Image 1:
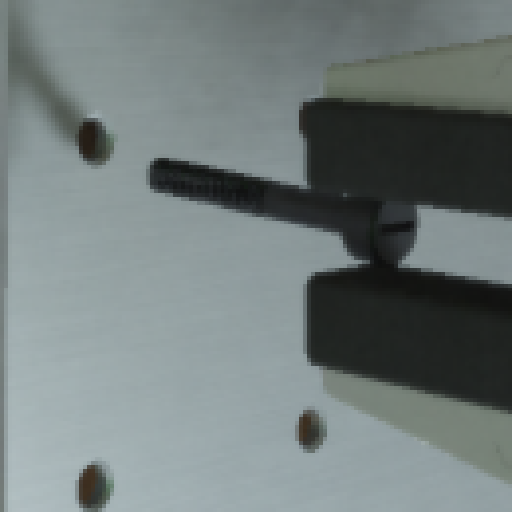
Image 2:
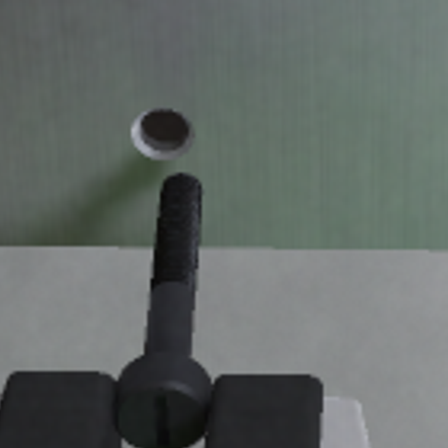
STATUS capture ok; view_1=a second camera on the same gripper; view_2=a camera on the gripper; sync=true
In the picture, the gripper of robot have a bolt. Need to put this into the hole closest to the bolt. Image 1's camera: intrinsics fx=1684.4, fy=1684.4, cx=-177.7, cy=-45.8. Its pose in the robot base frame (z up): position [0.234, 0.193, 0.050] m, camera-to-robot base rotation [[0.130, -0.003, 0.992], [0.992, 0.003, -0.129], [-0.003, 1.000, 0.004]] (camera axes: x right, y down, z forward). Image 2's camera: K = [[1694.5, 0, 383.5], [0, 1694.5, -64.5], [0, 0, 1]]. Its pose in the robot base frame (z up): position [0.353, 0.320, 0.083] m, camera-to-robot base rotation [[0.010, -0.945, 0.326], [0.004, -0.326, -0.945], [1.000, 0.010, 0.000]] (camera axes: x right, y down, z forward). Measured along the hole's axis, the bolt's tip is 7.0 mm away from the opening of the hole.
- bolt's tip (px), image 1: (158, 174)
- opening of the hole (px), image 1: (96, 140)
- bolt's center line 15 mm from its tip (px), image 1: (308, 208)
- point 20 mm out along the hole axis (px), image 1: (288, 164)
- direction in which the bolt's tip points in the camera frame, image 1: [-0.59, -0.06, 0.81]
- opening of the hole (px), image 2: (163, 134)
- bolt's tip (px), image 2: (181, 189)
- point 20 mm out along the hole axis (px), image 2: (124, 309)
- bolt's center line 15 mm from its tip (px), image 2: (169, 332)
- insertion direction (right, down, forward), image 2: [0.00, -0.45, 0.89]
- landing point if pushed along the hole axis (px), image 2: (192, 133)
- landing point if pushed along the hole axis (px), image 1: (96, 165)

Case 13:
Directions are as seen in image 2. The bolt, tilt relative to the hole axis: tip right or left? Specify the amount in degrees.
3 degrees left
